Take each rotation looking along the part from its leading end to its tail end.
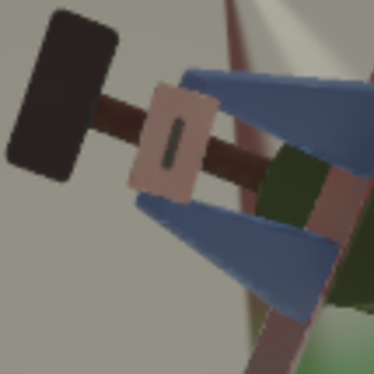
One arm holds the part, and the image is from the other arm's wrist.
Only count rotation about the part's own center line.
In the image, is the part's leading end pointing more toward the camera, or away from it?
toward
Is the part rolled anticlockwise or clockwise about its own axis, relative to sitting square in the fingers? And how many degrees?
4.6 degrees anticlockwise
